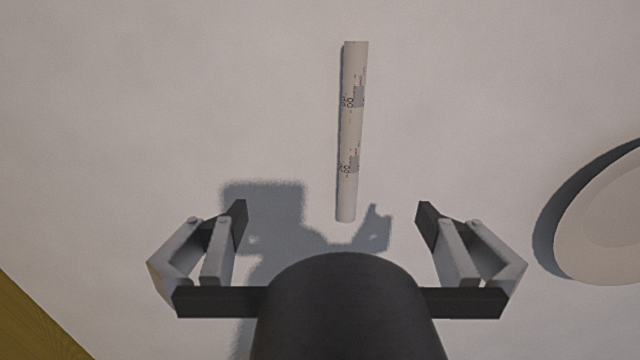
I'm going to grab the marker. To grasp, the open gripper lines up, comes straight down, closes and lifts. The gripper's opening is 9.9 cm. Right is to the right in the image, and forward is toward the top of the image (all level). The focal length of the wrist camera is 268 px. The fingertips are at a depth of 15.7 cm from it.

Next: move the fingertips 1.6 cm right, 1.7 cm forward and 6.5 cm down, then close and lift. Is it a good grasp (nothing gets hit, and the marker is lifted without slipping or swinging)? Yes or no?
Yes

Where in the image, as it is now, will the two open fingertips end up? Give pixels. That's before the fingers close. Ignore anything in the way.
(285, 143) and (413, 145)

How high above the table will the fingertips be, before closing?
0.8 cm

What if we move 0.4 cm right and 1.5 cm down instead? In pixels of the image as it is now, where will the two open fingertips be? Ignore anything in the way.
(259, 196) and (415, 197)

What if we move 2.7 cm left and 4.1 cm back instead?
(213, 263) and (365, 264)

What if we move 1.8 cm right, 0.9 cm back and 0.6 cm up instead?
(278, 229) and (447, 231)

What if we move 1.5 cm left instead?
(221, 210) and (390, 211)

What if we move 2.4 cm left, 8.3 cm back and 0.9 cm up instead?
(225, 316) and (366, 316)

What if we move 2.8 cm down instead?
(257, 186) and (403, 188)

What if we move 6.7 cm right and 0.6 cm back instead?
(362, 218) and (526, 220)
